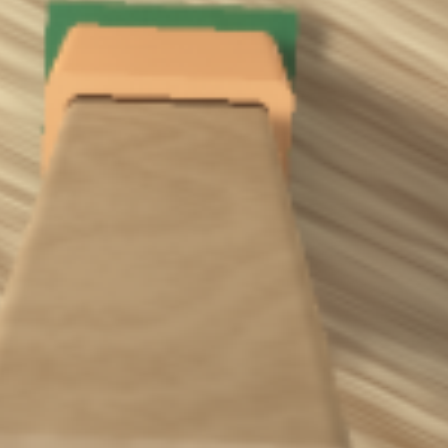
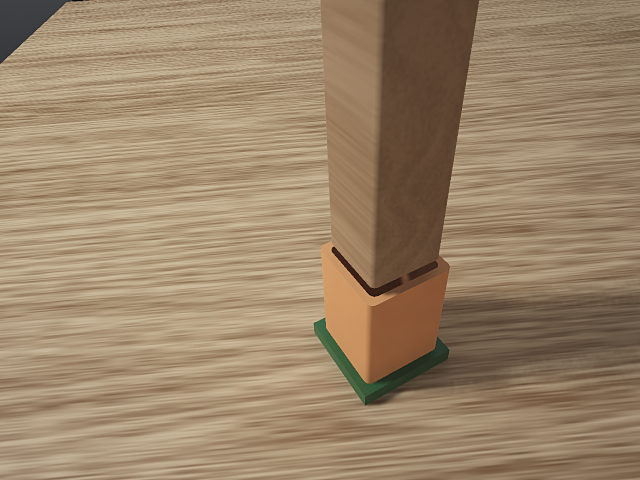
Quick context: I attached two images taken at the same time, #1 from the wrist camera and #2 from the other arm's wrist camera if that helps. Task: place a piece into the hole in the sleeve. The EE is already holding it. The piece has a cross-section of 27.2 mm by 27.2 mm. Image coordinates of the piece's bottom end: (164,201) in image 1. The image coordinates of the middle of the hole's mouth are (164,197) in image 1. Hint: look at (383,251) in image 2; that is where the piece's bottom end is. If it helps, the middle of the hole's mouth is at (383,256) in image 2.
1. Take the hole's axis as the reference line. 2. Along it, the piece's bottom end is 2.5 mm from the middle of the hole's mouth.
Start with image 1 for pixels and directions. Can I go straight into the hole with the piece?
Yes. It's lined up and straight, so slide it straight in.

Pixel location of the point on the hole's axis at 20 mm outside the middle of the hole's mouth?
(163,235)

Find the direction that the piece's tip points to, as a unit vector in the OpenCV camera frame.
[0.03, -0.25, 0.97]

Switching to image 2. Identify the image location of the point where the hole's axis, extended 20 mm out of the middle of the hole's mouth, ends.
(385,212)

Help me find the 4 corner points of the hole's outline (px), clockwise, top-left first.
(328,248), (392,221), (440,265), (372,298)

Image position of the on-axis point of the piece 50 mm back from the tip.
(390,119)

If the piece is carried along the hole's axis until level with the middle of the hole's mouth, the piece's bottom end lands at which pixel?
(383,256)

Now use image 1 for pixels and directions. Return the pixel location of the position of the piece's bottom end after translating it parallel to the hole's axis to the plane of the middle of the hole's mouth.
(164,197)
